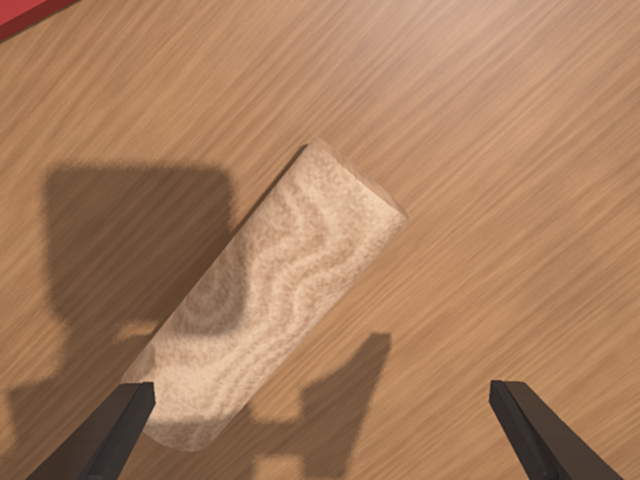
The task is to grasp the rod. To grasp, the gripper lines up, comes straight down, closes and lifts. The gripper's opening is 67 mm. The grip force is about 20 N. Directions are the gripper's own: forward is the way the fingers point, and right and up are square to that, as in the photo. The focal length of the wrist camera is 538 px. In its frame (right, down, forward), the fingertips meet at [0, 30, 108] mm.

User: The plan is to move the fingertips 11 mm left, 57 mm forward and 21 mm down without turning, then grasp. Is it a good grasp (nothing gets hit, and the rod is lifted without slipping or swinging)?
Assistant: No.
